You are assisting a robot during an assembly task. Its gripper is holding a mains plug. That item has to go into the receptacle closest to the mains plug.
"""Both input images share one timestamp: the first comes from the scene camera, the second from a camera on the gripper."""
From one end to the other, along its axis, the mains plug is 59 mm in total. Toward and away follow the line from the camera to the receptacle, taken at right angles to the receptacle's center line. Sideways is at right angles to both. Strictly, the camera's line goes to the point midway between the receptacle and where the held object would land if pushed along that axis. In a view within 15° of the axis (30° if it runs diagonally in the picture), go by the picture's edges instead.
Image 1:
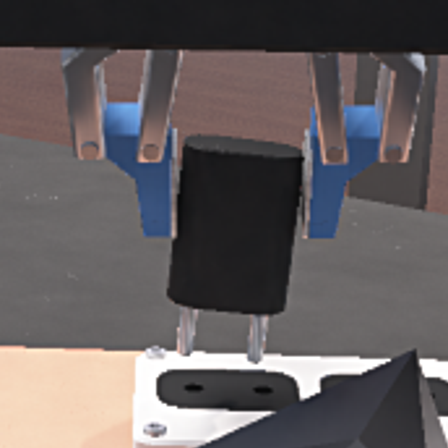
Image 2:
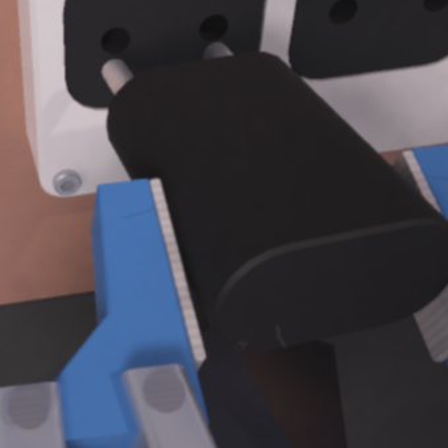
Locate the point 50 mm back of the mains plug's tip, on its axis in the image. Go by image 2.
(304, 243)

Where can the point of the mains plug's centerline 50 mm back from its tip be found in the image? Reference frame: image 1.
(241, 177)

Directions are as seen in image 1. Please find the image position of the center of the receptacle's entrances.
(228, 389)

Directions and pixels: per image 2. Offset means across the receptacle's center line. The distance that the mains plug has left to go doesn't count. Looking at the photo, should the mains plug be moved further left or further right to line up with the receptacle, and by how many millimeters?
Further right, 3 mm

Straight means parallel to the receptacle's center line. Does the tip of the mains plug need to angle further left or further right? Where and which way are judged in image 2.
Further right

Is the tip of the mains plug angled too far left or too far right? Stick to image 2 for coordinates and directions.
Too far left

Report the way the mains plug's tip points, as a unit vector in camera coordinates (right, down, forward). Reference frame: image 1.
[-0.14, 0.93, 0.33]

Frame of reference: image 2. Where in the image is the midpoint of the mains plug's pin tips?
(163, 60)

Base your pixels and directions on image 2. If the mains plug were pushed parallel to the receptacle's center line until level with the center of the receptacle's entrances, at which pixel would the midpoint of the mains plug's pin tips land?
(149, 36)

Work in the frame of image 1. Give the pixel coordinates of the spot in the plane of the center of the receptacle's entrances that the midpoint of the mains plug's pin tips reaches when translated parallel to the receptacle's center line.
(217, 388)

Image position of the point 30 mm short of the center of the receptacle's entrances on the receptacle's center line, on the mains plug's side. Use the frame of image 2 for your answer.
(220, 122)

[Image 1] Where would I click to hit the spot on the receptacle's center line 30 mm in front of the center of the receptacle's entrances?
(233, 283)

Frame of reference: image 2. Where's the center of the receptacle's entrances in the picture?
(164, 34)

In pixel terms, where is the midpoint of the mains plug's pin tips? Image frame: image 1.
(219, 357)
